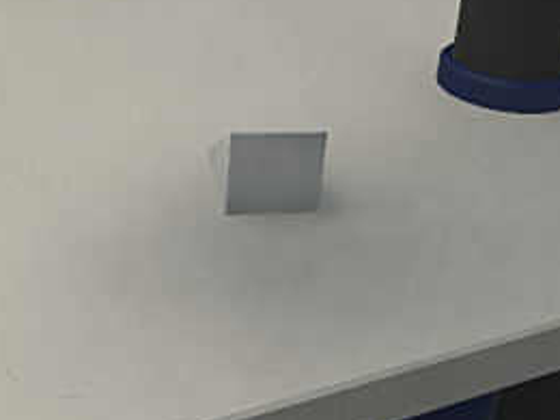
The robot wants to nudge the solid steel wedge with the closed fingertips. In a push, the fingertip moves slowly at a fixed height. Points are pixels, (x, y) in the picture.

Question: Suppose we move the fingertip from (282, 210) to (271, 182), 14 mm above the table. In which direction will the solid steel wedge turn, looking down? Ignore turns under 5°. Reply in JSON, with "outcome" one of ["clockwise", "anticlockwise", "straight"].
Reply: {"outcome": "straight"}
